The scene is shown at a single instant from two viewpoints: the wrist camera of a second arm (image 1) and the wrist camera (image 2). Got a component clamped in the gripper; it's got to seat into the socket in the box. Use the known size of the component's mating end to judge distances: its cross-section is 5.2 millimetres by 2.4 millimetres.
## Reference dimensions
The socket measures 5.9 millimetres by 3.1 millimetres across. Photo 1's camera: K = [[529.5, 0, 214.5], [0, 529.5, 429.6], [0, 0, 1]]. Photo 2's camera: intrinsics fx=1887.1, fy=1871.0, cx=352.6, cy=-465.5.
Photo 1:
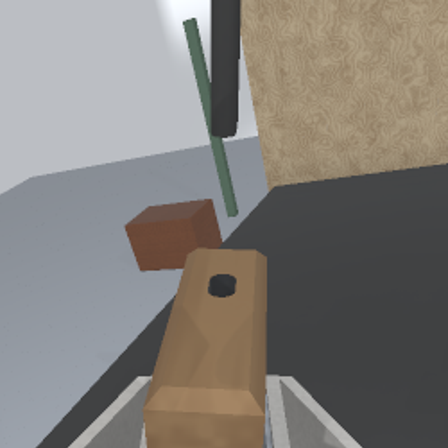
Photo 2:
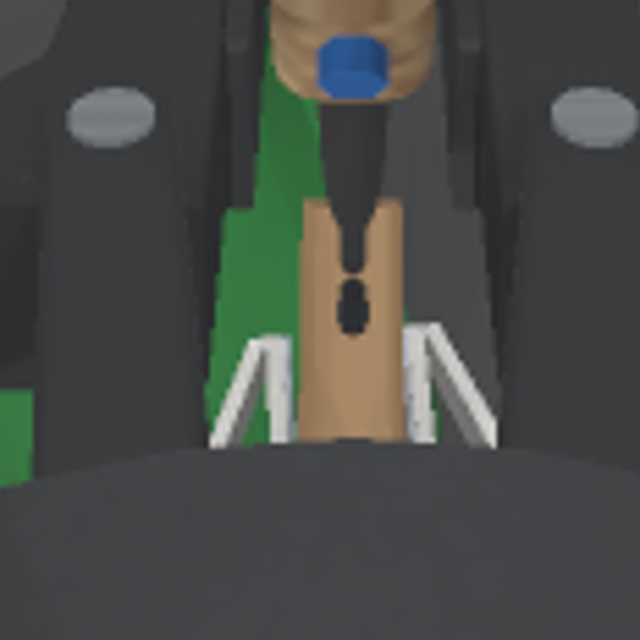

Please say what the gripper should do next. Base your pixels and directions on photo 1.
It's lined up and straight, so push it straight in.
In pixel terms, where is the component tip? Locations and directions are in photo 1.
(224, 131)
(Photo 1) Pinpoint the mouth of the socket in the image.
(222, 285)
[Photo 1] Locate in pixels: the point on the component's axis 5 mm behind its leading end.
(225, 67)
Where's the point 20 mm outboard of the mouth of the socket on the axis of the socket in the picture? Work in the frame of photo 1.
(225, 73)
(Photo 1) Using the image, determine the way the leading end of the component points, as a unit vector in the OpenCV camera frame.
[0.00, 0.76, 0.65]
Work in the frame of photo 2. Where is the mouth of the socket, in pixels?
(353, 306)
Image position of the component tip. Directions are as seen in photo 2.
(353, 250)
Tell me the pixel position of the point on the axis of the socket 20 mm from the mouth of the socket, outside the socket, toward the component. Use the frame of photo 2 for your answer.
(353, 232)
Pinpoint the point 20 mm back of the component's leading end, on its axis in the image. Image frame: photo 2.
(353, 165)
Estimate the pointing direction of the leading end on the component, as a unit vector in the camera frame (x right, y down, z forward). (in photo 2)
[0.00, 0.66, 0.75]
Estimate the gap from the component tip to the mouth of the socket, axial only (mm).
15.5
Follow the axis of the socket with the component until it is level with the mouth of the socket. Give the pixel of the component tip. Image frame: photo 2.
(353, 306)
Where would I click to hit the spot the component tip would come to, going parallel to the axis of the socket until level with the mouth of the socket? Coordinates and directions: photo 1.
(222, 285)
